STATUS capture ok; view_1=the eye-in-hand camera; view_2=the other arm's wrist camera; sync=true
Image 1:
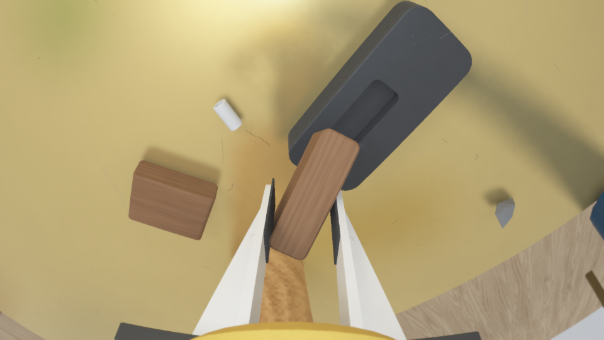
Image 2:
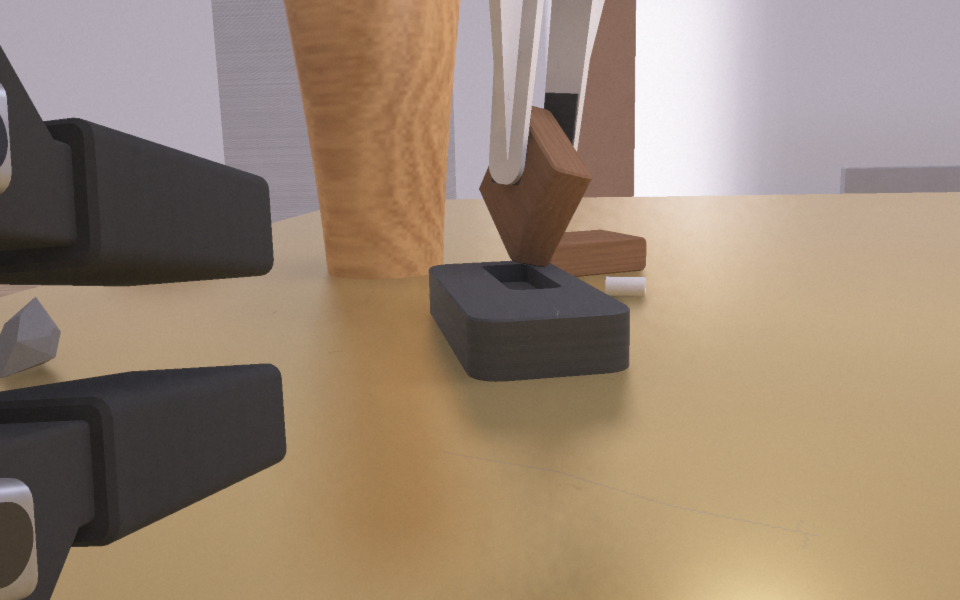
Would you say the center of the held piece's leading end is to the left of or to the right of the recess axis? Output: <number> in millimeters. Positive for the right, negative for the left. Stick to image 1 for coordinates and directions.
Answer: -26.6
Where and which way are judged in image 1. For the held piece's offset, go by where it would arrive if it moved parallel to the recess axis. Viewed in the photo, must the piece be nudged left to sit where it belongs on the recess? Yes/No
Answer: No
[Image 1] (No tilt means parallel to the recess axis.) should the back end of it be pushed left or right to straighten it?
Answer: left
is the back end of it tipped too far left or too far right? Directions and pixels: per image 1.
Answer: right
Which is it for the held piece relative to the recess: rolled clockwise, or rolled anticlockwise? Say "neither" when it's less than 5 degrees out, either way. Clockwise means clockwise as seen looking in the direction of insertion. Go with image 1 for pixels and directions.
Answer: Anticlockwise
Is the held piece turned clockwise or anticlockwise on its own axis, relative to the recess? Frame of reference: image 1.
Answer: Anticlockwise
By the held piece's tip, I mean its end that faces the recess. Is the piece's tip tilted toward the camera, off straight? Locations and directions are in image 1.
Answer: No.
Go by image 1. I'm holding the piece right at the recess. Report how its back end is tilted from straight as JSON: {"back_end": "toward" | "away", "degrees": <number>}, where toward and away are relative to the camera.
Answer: {"back_end": "toward", "degrees": 31}
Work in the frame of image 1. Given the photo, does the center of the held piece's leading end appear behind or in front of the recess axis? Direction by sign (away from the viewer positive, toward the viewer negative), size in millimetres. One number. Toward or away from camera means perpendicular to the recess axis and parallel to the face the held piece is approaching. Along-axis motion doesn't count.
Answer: 16.3
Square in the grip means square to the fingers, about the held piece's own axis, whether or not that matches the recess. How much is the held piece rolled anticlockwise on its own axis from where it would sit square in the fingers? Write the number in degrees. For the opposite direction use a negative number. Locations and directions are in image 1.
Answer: -25
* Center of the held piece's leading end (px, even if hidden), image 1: (306, 183)
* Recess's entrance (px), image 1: (354, 126)
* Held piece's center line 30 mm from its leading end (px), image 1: (312, 194)
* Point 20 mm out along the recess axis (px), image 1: (363, 150)
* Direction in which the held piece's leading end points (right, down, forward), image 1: [-0.06, -0.08, 1.00]
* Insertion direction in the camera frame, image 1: [-0.06, -0.60, 0.80]
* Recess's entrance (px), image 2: (518, 275)
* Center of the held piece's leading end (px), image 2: (511, 226)
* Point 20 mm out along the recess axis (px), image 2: (517, 211)
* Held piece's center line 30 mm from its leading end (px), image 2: (545, 151)
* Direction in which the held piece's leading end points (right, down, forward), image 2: [-0.36, 0.77, 0.53]
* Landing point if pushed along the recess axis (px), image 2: (511, 261)
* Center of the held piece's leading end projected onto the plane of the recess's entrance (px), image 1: (304, 167)
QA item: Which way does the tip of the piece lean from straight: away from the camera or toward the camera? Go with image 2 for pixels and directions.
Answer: The tip leans 23° away from the camera.
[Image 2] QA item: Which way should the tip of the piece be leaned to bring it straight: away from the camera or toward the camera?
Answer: The tip should be leaned 23° toward the camera.
